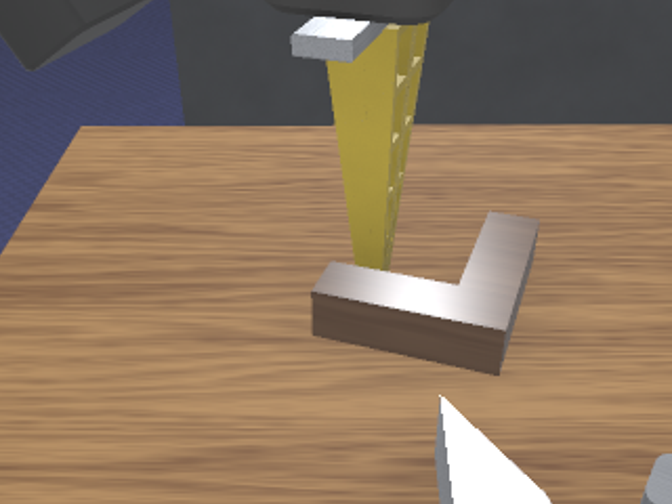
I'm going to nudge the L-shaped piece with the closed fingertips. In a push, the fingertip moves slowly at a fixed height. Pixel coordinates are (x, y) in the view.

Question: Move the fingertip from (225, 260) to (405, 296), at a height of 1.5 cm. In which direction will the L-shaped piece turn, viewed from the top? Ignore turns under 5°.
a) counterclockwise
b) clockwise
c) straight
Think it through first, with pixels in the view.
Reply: In the view, it goes mostly right.
The center of mass is at (452, 295). Projected to the push's height, it's at (453, 286).
The push's line passes below the center of mass.
Pushing right, below the center of mass, turns it counterclockwise.
Answer: a
